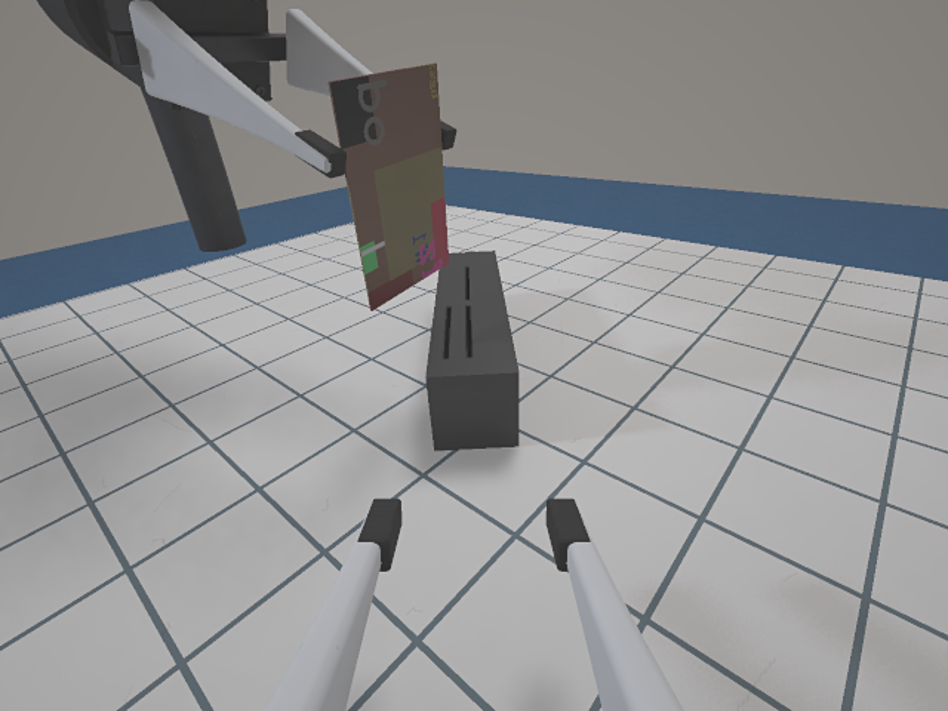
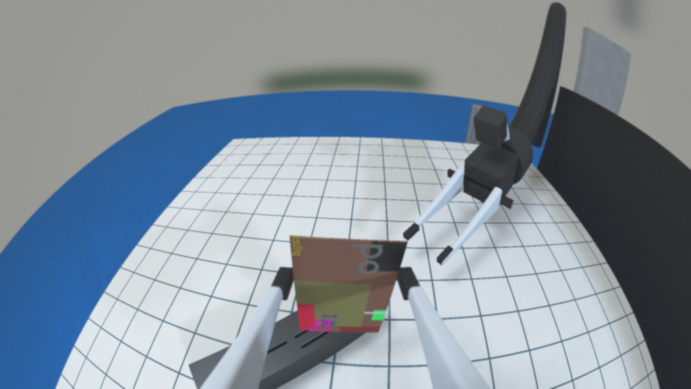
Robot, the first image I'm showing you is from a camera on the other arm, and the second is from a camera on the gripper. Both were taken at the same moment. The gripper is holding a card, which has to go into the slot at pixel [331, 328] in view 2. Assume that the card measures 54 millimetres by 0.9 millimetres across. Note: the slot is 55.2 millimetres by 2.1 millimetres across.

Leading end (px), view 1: (412, 285)
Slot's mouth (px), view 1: (447, 329)
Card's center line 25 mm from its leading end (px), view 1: (406, 234)
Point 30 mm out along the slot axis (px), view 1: (442, 270)
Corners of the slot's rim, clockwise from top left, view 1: (446, 306), (450, 306), (448, 357), (443, 358)
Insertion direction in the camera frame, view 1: [0.05, 0.87, 0.50]
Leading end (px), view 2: (339, 331)
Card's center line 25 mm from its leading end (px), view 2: (341, 313)
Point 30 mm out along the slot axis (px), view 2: (328, 312)
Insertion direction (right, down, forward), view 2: [0.02, 0.81, 0.59]
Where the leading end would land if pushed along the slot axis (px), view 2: (340, 342)
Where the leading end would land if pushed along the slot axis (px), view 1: (418, 329)

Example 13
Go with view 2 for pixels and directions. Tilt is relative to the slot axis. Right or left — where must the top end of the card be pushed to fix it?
It must be pushed to the left.

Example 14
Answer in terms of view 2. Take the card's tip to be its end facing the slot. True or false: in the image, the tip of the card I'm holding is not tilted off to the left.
False

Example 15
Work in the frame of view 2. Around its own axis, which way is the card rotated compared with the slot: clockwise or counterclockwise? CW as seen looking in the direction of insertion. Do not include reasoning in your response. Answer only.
Clockwise

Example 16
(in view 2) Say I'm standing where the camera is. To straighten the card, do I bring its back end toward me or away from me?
Toward

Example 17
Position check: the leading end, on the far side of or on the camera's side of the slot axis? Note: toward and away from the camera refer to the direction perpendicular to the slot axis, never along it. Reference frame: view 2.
Camera's side

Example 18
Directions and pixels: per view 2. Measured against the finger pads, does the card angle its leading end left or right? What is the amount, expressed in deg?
4° left

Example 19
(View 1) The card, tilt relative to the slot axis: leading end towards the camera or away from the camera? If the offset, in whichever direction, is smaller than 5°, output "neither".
Away
